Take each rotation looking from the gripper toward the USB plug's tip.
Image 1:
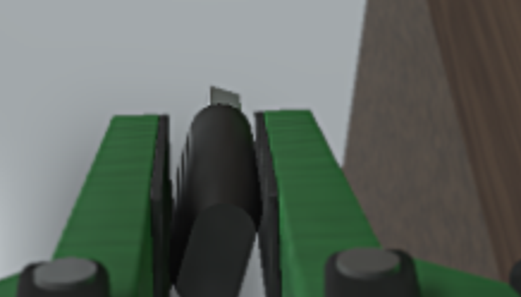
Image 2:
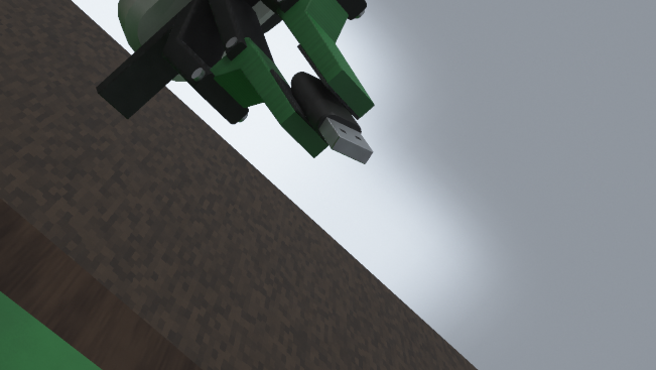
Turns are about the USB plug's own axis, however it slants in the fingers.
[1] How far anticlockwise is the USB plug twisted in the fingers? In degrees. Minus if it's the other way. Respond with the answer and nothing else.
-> -18.5

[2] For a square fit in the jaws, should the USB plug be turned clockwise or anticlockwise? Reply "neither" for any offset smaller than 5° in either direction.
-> anticlockwise
